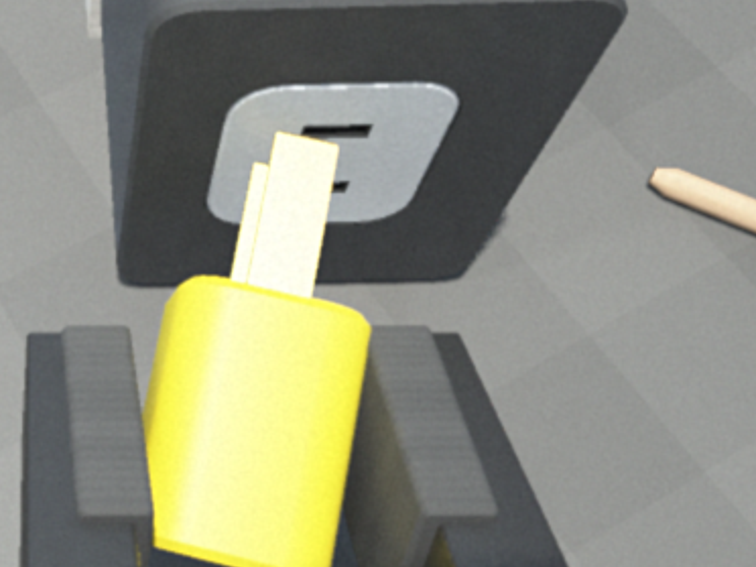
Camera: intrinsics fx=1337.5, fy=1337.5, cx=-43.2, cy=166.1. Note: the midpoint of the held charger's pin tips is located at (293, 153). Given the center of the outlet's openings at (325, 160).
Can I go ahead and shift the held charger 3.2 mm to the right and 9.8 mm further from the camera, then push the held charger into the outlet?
Not yet. Swing the held charger's rear end 18 deg to the right and 12 deg nearer to the camera, pivoting on its leading end. Turn it 3 deg anticlockwise, as seen from its rear end. Then make that move, and push it straight in.

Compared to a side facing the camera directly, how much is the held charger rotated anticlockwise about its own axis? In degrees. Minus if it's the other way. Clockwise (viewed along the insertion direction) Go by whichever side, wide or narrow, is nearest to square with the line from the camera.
-9
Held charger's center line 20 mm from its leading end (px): (259, 333)
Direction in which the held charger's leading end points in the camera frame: [0.24, -0.94, 0.23]
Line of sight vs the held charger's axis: 73 deg
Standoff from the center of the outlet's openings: 4.1 mm
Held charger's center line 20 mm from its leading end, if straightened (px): (318, 323)
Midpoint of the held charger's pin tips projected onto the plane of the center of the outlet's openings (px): (289, 121)
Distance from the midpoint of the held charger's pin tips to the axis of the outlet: 10.3 mm
